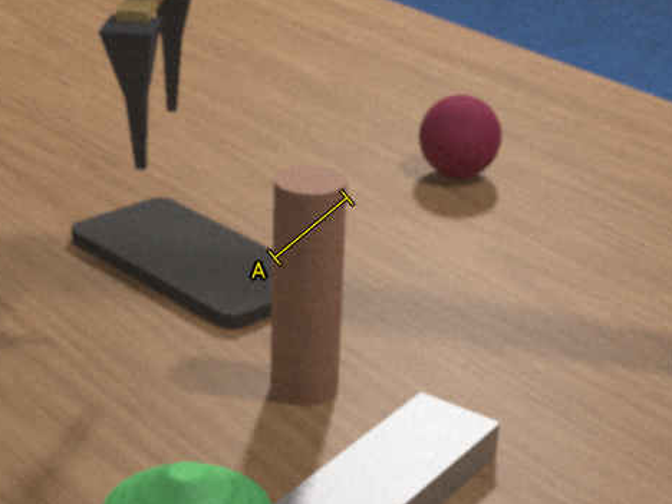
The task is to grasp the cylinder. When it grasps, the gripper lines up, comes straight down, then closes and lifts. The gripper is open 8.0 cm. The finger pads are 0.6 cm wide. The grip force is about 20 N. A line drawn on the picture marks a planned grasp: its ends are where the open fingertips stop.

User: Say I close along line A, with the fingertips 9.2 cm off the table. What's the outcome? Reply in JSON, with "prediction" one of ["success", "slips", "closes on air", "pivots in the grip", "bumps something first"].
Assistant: {"prediction": "success"}
